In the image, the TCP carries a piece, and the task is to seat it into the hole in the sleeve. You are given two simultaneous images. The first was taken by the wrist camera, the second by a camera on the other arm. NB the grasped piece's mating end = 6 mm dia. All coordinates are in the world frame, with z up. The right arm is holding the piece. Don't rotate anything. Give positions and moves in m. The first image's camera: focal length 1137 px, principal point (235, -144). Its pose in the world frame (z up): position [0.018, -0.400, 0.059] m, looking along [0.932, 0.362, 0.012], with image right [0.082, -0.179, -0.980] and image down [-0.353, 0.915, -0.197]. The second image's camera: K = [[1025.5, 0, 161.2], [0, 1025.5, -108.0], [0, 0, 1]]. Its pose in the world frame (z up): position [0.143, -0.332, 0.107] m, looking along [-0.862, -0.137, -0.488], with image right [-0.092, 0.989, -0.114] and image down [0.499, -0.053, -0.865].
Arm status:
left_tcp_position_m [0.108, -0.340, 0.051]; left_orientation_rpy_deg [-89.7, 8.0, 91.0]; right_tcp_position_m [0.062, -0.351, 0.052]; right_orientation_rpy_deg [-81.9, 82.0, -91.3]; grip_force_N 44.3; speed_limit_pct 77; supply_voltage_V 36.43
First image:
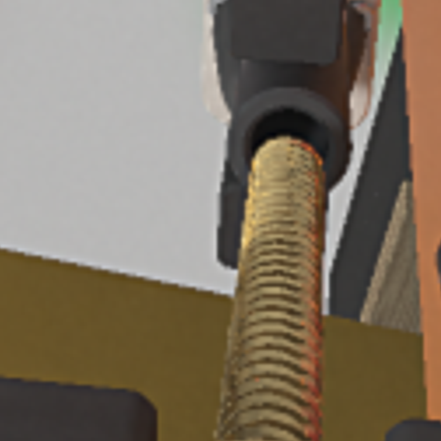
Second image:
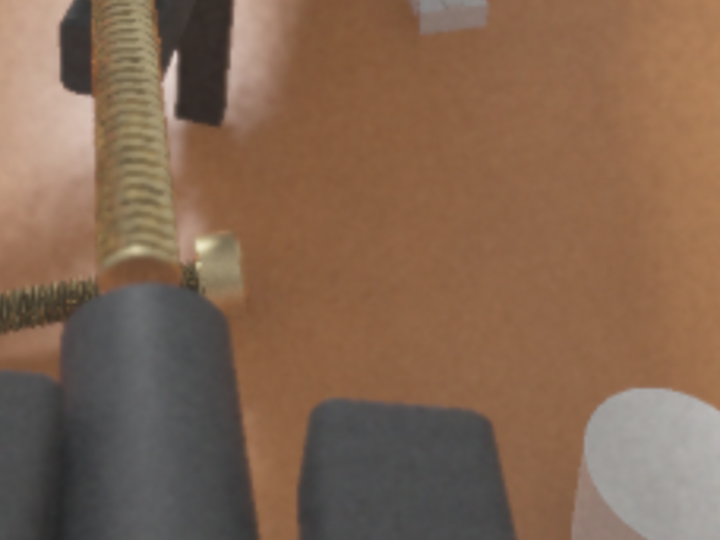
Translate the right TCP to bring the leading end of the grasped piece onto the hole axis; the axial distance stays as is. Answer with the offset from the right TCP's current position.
[0.000, 0.000, 0.000]
